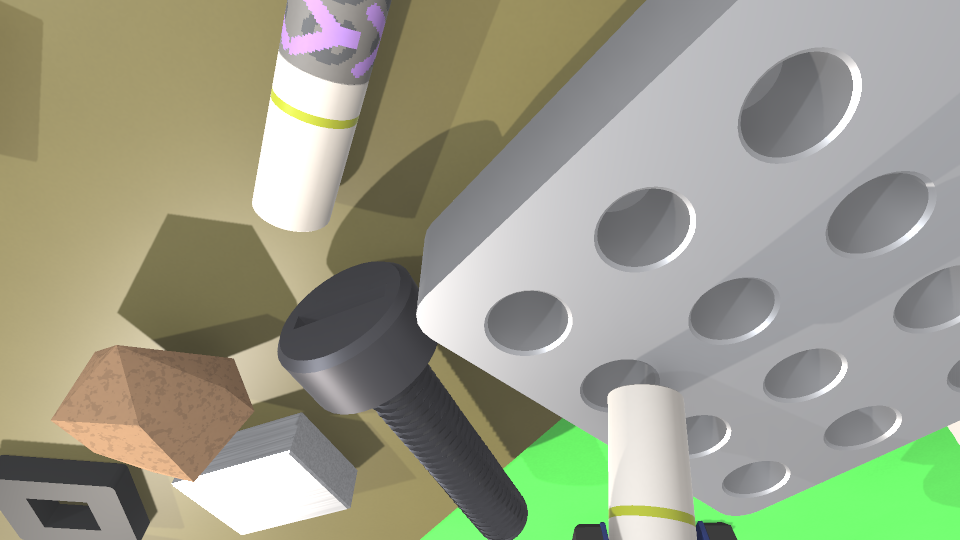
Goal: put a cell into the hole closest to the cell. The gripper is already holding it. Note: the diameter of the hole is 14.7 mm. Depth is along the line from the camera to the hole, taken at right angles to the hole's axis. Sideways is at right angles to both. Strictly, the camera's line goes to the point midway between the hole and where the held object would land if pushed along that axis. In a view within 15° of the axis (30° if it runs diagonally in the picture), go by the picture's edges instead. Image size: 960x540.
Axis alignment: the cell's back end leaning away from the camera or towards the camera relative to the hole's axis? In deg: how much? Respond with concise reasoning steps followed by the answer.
If it were straight, the cell would be seen about 53° from end-on
It's seen about 69° from end-on
Its back end leans 69 - 53 = 16° away from the camera, so its tip points towards the camera
So: 16 deg away

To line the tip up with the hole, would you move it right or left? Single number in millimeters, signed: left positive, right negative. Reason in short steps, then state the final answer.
Tip at (644, 396), hole at (619, 387)
Gap along the axis ≈ 2.5 mm
Pushed straight in, it lands at (641, 386)
Its miss has a component of 20.7 px right
Scale that way ≈ 5.07 px/mm
Offset = 20.7 / 5.07 = 4.1 mm
So: +4.1

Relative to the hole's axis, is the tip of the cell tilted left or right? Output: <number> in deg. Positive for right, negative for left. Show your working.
Tip at (644, 396)
20 mm back along its center line: (650, 505)
If it were straight, that would be at (679, 491)
The difference has a component of 32.4 px left
At about 5.99 px/mm, that's 32.4 / 5.99 = 5.4 mm
Its back end leans asin(5.4 / 20) = 16° that way, so its tip points right
So: +16

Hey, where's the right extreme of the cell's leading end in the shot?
(683, 396)

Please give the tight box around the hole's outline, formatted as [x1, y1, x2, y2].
[583, 361, 656, 410]

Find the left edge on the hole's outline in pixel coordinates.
(584, 396)

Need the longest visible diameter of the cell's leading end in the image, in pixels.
76

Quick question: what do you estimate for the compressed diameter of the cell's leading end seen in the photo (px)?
27

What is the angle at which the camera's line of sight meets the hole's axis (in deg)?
51

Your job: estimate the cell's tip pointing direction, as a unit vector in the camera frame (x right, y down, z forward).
[0.14, -0.82, 0.55]

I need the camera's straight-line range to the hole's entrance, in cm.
11.0 cm

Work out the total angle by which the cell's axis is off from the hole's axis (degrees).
22
